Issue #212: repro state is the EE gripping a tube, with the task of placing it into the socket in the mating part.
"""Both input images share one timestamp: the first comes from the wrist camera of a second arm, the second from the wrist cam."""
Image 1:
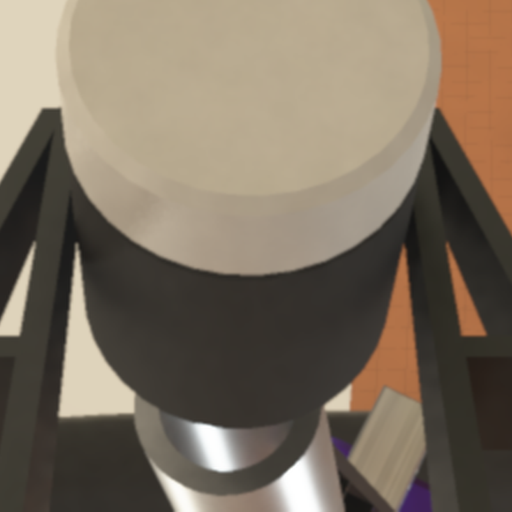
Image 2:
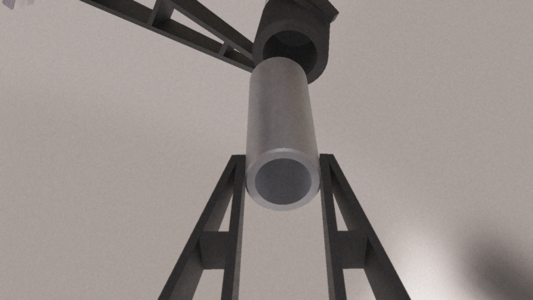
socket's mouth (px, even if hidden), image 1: [236, 286]
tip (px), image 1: [227, 401]
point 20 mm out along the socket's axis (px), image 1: [231, 385]
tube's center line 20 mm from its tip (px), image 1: [250, 468]
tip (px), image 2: [278, 83]
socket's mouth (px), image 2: [289, 55]
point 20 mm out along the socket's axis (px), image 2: [284, 87]
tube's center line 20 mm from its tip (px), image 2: [279, 116]
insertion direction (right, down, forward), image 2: [0.11, -0.60, 0.79]
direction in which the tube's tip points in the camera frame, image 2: [-0.01, -0.53, 0.85]
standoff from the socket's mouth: 19.0 mm
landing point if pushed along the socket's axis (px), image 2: [284, 53]
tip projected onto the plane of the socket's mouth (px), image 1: [232, 307]
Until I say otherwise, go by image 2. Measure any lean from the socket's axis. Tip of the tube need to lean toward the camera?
Yes
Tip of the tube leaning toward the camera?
No
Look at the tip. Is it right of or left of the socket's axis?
left
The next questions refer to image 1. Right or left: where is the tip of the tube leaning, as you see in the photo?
left
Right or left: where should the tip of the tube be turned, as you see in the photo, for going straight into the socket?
right
